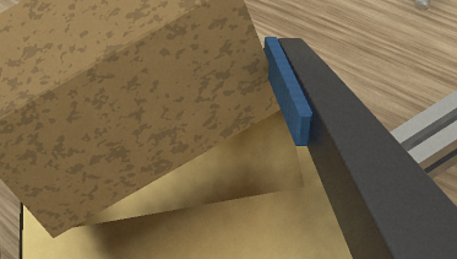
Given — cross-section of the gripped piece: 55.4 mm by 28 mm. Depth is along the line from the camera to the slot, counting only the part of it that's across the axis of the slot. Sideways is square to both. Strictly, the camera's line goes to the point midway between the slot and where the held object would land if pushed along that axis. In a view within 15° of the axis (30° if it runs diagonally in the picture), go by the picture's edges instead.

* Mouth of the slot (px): [170, 151]
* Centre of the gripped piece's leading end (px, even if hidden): [146, 128]
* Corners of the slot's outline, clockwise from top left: [57, 121], [280, 74], [304, 187], [58, 230]
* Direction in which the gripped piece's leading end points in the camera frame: [0.39, 0.66, 0.64]
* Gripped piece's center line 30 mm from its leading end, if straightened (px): [103, 57]
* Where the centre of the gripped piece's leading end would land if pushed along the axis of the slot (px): [160, 152]

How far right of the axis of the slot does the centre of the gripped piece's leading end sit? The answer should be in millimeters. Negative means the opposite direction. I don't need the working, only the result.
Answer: -2.2

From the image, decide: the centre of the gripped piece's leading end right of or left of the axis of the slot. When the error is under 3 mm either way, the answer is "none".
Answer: none

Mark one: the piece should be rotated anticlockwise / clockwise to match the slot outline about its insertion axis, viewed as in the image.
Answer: clockwise

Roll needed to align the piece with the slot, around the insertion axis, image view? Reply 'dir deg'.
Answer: cw 20

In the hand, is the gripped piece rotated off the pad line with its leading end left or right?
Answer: Right

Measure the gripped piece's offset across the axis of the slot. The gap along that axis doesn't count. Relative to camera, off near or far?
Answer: Far

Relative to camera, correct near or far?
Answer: Near

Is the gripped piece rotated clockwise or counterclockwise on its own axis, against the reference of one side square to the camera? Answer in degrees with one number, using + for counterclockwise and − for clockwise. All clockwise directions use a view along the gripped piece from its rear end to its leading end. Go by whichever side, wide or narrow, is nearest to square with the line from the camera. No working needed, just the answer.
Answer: -3

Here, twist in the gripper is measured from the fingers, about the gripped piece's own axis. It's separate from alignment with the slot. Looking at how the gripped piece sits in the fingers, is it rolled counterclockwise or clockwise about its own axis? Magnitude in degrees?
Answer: Counterclockwise, 20°

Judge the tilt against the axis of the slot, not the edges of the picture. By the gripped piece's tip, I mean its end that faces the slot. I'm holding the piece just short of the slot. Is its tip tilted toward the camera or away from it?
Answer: Toward the camera.

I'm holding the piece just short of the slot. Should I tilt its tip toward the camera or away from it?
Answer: Away from the camera.
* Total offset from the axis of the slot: 2.5 mm
